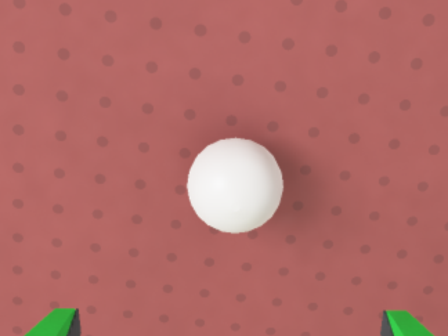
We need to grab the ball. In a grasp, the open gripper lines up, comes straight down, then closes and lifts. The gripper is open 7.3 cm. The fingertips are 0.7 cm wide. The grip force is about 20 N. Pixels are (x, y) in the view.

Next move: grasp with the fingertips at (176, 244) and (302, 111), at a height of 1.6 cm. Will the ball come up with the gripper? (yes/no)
yes
